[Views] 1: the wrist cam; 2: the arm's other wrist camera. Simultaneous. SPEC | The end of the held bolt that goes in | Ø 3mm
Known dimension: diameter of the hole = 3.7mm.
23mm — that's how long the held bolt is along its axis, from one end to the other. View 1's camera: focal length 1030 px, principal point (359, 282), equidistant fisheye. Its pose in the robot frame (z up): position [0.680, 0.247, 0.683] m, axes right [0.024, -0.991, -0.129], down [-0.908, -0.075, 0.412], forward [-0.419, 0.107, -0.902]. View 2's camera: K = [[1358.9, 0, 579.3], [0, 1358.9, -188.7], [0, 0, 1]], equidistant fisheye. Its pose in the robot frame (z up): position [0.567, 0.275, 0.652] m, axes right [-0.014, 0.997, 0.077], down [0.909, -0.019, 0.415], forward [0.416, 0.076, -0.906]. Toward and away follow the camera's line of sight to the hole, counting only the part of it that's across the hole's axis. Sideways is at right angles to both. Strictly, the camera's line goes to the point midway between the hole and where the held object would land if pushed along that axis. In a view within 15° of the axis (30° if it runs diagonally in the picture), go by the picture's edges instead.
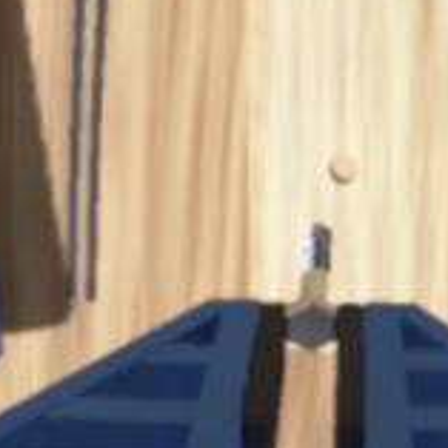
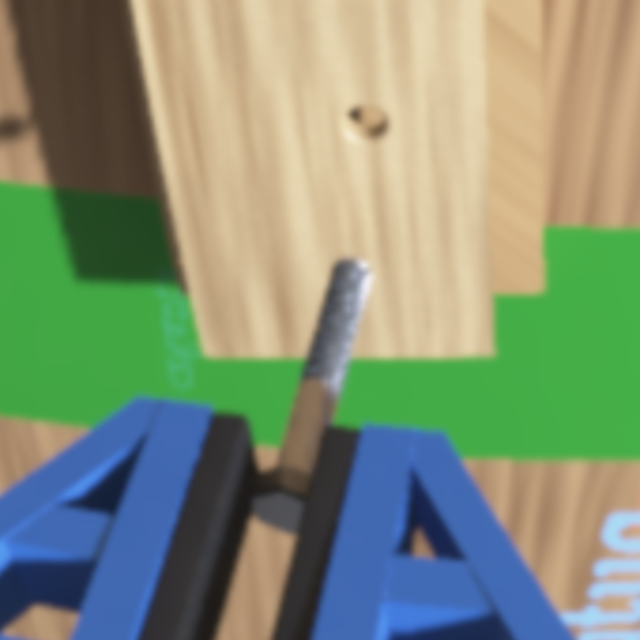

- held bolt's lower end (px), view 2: (351, 270)
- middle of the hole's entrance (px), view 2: (365, 124)
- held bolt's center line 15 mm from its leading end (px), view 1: (313, 292)
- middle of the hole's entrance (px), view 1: (344, 170)
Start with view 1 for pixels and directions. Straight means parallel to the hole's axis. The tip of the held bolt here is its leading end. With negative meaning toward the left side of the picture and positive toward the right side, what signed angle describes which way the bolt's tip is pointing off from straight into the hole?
-7°
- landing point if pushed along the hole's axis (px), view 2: (364, 114)
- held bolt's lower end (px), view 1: (318, 234)
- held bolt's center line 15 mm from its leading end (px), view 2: (310, 423)
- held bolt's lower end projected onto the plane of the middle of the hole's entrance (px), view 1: (343, 178)
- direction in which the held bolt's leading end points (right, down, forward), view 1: [0.00, -0.42, 0.91]
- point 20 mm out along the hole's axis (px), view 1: (318, 227)
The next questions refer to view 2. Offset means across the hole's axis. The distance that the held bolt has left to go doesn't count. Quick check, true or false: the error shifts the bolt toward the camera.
True
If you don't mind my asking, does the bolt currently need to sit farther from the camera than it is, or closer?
farther
